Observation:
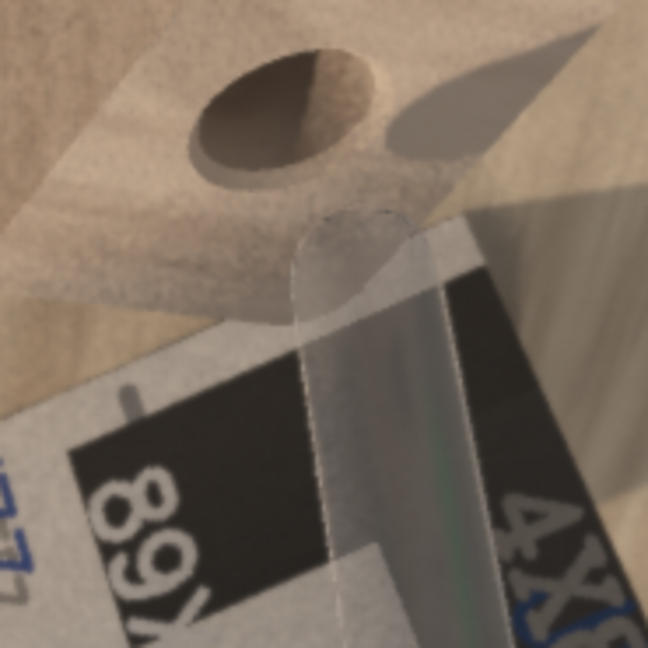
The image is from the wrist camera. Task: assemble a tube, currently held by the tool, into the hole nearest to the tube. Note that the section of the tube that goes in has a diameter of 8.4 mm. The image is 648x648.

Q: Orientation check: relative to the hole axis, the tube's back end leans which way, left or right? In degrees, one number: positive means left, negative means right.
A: 10

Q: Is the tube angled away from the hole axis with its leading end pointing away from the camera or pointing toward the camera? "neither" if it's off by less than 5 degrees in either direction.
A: Away

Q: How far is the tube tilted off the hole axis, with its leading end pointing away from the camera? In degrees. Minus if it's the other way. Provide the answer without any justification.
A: 7

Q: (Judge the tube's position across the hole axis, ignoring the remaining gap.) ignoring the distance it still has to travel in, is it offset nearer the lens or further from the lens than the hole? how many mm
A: further from the lens, 5.0 mm

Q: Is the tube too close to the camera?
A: No.

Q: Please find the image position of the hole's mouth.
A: (292, 122)

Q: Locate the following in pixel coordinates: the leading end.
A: (354, 223)

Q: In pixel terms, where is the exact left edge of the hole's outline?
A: (205, 158)

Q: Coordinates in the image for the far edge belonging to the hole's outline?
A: (312, 170)

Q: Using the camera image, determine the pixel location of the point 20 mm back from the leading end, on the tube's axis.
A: (407, 525)

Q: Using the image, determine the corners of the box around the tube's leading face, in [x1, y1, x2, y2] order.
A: [321, 201, 388, 244]

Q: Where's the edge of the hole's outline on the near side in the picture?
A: (270, 71)

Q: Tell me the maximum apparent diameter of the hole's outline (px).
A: 187 px

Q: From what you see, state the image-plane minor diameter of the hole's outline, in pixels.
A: 107 px

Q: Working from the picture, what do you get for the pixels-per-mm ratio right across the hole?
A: 17.9

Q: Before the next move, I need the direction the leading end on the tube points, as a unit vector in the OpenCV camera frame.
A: [-0.13, -0.71, 0.69]

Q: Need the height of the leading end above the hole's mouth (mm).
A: 4.6 mm

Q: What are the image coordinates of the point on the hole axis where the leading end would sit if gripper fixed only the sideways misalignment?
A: (318, 185)

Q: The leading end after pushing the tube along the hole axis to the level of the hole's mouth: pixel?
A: (328, 160)

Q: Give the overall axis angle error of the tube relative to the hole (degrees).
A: 12 degrees
